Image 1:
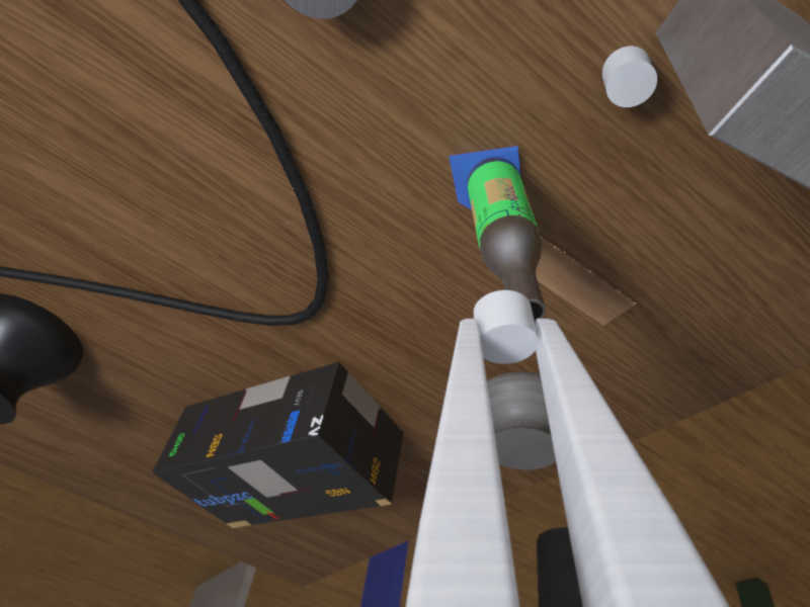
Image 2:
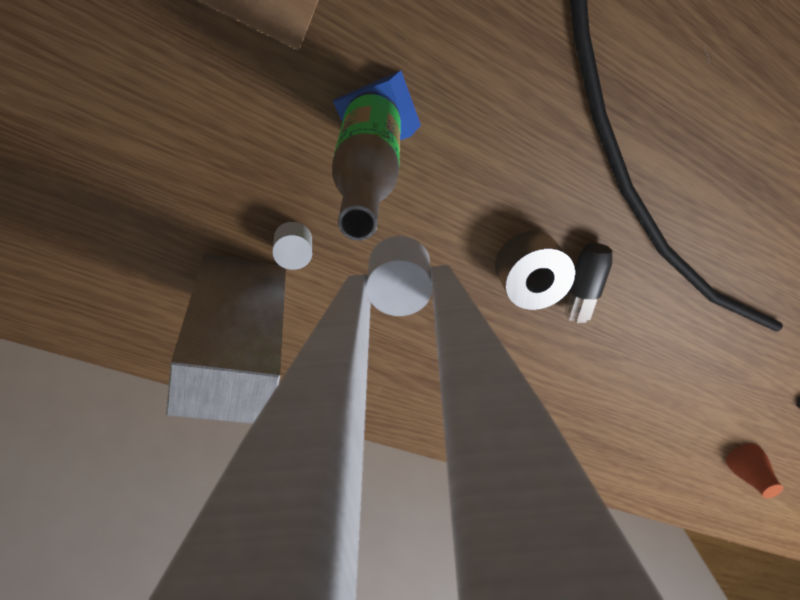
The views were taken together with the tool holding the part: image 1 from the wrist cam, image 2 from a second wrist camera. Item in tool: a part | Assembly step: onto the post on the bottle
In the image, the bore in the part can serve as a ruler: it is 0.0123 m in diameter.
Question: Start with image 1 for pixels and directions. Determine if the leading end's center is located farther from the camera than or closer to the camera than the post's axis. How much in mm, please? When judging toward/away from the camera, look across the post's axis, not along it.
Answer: Closer, 12 mm
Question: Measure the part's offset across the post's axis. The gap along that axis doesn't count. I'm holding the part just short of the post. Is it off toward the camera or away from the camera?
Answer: It's off toward the camera.
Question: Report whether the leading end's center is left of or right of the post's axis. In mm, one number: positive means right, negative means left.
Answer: -8
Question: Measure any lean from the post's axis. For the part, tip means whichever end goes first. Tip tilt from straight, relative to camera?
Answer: 3° toward the camera.
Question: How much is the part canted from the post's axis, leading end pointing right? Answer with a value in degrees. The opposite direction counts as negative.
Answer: 2
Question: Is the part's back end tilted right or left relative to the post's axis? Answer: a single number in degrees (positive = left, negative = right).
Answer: 2
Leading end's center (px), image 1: (501, 310)
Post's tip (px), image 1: (528, 312)
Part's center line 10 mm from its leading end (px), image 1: (506, 335)
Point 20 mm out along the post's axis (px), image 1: (541, 359)
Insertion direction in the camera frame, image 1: [-0.02, -0.66, 0.75]
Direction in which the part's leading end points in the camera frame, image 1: [0.00, -0.71, 0.71]
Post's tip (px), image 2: (357, 223)
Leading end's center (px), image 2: (399, 262)
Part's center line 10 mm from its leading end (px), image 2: (399, 282)
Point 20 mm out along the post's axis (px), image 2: (351, 263)
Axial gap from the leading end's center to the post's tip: 8 mm
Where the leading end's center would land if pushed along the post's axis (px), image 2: (399, 246)
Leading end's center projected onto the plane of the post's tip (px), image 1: (497, 291)
